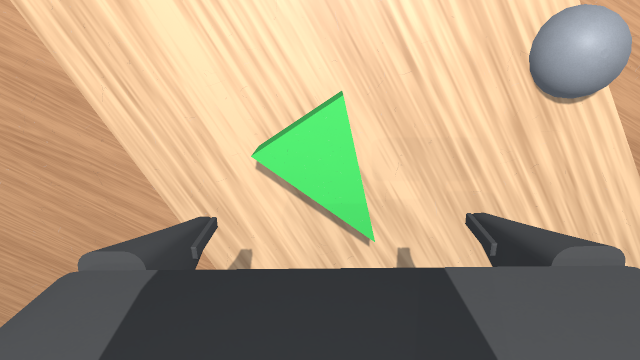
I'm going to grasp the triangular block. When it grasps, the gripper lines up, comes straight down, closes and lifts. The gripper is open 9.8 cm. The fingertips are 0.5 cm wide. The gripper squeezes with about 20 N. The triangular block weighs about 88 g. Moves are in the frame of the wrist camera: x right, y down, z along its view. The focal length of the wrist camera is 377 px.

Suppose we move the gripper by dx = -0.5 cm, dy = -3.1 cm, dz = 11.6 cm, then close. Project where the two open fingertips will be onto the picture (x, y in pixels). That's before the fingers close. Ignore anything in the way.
(254, 159) and (393, 156)

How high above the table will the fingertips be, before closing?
0.7 cm

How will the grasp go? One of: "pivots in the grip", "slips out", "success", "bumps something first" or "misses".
success

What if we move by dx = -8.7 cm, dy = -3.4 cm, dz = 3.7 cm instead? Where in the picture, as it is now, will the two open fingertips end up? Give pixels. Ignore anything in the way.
(63, 145) and (258, 141)

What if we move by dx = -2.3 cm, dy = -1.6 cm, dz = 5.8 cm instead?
(205, 182) and (382, 179)

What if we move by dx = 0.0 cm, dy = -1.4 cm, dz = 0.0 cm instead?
(217, 186) and (465, 182)

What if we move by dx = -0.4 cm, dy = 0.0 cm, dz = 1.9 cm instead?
(220, 217) and (440, 214)

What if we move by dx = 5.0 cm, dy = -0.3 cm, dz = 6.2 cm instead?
(335, 204) and (511, 201)

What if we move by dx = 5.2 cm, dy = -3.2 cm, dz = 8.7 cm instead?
(338, 155) and (495, 152)

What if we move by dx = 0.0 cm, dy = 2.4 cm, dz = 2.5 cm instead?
(232, 267) and (444, 265)

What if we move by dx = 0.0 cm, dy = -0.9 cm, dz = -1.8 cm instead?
(204, 201) and (484, 196)
